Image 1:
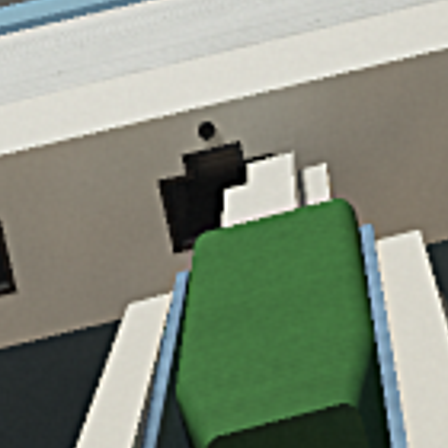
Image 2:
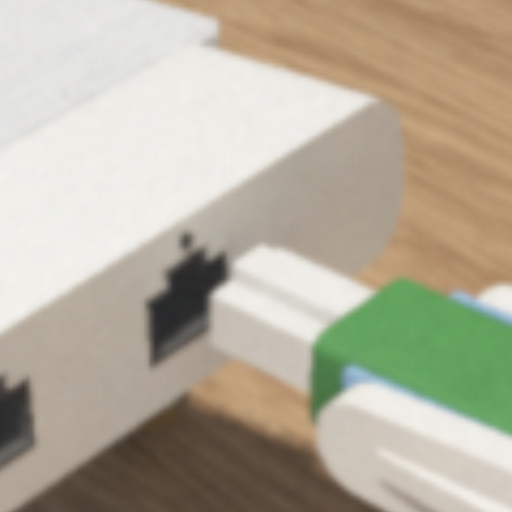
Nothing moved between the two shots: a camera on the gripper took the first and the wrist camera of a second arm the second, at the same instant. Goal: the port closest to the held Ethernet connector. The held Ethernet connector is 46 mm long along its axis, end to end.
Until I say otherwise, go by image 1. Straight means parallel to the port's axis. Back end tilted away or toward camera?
away

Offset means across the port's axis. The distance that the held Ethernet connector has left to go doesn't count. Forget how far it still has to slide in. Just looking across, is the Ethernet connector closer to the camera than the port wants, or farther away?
closer

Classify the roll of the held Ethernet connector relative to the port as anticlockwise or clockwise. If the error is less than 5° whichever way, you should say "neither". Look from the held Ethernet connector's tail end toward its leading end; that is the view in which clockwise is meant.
neither

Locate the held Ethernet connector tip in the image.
(282, 203)

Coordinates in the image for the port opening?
(223, 203)

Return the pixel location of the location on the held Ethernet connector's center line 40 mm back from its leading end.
(291, 425)

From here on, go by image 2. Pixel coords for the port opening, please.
(188, 308)

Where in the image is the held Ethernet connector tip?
(244, 295)

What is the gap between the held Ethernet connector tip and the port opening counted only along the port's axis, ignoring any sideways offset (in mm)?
2.4 mm

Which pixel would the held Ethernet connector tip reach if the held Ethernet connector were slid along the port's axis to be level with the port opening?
(227, 289)

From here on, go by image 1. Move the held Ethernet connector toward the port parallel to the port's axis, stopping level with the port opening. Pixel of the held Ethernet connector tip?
(282, 196)

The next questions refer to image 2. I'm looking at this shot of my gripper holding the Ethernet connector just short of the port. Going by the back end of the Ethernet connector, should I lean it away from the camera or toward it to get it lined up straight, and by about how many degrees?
Toward the camera, 2°

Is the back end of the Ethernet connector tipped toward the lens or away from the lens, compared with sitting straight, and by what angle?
Away from the lens, 2°
